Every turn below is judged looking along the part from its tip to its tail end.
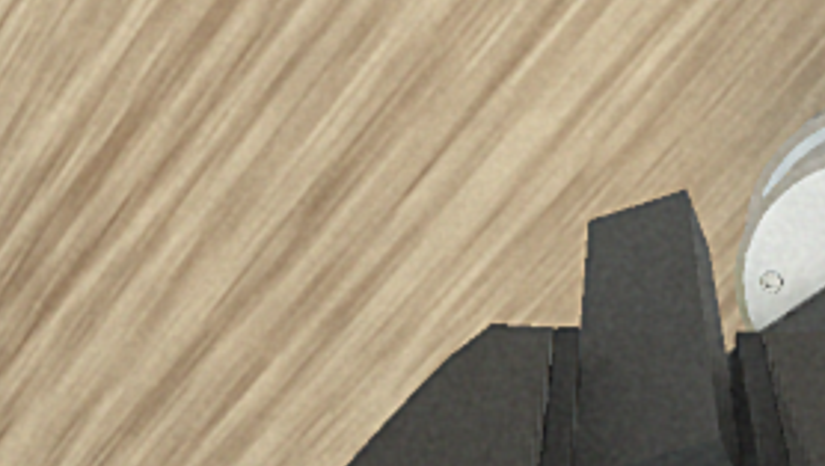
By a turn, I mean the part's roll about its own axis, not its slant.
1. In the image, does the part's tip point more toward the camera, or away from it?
away
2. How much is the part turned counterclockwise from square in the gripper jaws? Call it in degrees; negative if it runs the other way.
-22
